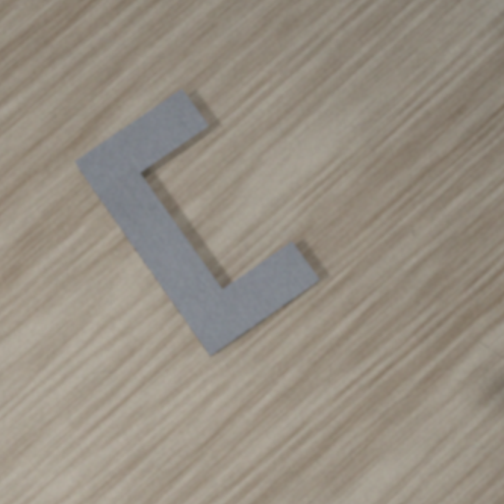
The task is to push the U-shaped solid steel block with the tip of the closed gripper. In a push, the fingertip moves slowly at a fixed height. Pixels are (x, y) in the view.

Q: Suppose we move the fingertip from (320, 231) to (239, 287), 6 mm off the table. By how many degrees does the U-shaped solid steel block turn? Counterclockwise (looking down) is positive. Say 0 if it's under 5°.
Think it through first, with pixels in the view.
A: In the view, it goes mostly left.
The center of mass is at (184, 231).
The push's line passes below the center of mass.
Pushing left, below the center of mass, turns it clockwise.
Answer: -25
